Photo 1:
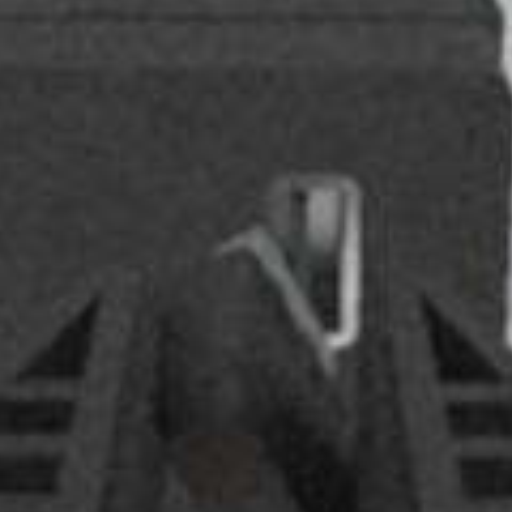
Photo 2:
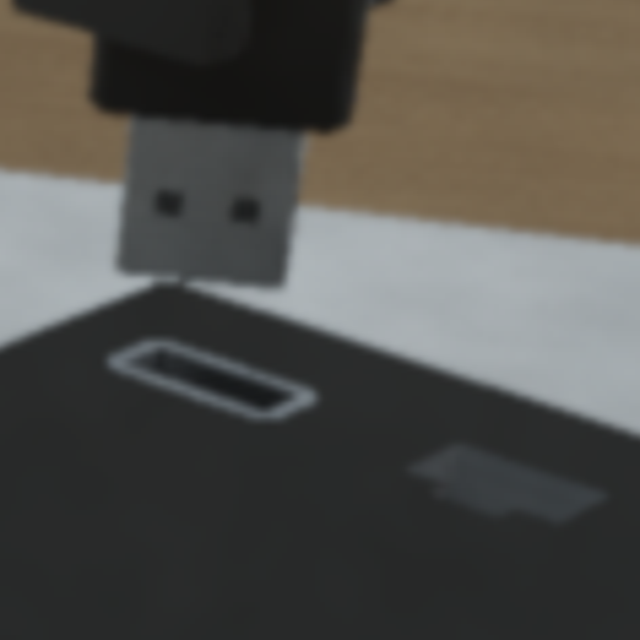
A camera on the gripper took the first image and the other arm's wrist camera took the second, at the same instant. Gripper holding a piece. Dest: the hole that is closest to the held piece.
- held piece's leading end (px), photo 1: (273, 301)
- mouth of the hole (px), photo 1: (312, 262)
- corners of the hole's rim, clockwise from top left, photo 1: (281, 188), (345, 188), (342, 334), (280, 334)
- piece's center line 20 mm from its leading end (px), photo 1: (262, 408)
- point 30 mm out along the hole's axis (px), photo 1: (321, 416)
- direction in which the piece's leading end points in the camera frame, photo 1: [0.05, -0.33, 0.94]
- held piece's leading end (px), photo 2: (201, 272)
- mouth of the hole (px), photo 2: (210, 379)
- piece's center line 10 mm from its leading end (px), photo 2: (217, 136)
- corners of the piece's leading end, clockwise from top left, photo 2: (120, 252), (289, 269), (284, 292), (112, 275)
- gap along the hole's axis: 9 mm
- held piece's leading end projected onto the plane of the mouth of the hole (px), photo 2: (184, 390)
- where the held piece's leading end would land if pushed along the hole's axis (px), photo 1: (273, 261)
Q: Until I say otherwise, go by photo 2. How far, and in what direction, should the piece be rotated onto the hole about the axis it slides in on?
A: 29 degrees clockwise
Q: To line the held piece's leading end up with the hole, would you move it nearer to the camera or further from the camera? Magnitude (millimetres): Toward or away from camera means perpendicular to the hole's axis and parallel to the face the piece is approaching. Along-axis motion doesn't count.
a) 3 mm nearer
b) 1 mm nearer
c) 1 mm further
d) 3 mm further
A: d
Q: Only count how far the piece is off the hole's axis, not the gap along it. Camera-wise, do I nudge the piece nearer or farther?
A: farther
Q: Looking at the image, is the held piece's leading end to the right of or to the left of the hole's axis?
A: left
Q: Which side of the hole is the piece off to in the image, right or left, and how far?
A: Left, 2 mm
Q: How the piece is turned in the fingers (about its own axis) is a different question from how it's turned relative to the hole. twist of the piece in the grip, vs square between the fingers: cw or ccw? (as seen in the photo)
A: ccw
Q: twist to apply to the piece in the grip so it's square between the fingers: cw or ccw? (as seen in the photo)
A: cw
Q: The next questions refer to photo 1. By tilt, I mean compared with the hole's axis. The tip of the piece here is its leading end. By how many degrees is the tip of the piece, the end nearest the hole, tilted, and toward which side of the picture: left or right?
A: 2° to the right
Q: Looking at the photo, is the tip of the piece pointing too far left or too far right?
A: It's pointing too far right.
